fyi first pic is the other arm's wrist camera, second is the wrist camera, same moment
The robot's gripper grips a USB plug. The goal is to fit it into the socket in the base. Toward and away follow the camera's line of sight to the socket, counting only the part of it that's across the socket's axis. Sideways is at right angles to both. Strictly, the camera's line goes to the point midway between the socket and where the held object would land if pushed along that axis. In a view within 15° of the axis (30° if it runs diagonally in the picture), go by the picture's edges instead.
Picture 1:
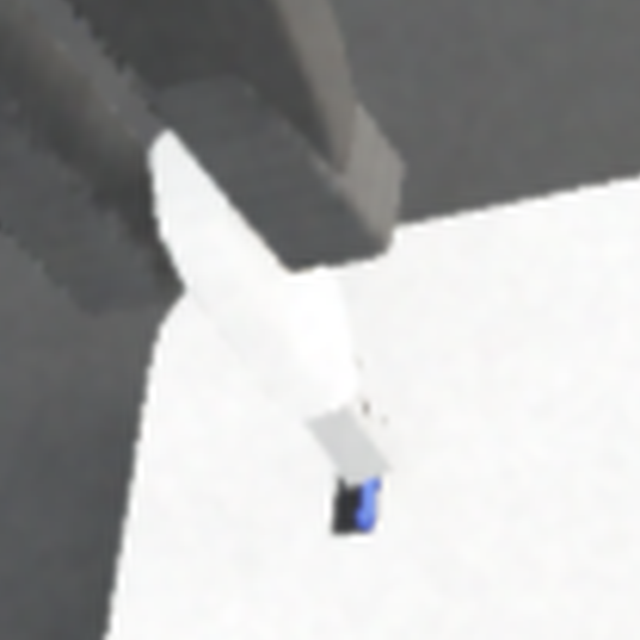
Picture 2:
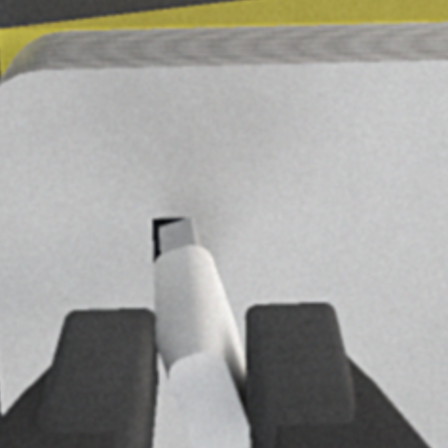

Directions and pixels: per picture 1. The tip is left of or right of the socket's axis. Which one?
right
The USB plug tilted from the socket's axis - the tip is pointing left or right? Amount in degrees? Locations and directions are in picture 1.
left, 6°
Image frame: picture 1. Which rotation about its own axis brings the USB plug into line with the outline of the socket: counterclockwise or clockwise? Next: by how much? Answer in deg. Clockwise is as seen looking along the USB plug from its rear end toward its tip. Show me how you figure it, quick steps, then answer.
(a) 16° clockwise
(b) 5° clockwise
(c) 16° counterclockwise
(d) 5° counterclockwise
Across its tip, its midline runs from (339, 437) to (385, 420)
Matched to the socket, that would run from (339, 431) to (385, 426)
So it's rolled about 16° counterclockwise
Answer: a
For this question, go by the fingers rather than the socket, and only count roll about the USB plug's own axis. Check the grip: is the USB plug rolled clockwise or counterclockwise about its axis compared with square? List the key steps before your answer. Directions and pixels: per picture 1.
Across its tip, its midline runs from (339, 437) to (385, 420)
Square in the fingers, that would run from (339, 431) to (385, 426)
So it's rolled about 17° counterclockwise
Answer: counterclockwise
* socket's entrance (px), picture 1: (358, 476)
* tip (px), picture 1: (362, 429)
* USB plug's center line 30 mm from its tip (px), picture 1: (220, 223)
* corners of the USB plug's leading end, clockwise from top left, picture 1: (330, 387), (375, 370), (395, 472), (349, 489)
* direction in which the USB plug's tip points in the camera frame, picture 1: [0.29, 0.53, 0.80]
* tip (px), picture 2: (189, 262)
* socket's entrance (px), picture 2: (170, 259)
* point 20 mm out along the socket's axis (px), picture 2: (164, 336)
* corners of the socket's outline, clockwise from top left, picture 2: (151, 218), (187, 217), (190, 299), (154, 300)
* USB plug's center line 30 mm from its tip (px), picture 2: (205, 377)
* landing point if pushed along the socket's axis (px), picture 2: (190, 246)
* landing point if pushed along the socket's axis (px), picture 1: (386, 454)
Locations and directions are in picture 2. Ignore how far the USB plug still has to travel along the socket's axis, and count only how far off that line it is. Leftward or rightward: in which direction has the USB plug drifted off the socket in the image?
Rightward
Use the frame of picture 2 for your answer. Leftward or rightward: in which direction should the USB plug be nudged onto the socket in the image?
Leftward
